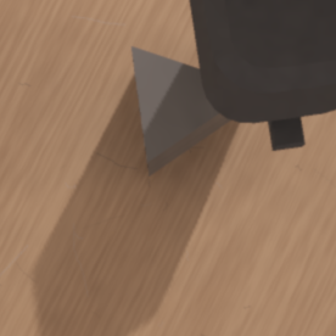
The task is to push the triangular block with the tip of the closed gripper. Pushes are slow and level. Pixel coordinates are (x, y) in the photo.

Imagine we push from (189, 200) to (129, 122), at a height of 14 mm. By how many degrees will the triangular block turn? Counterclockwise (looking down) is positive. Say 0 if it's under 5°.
-60
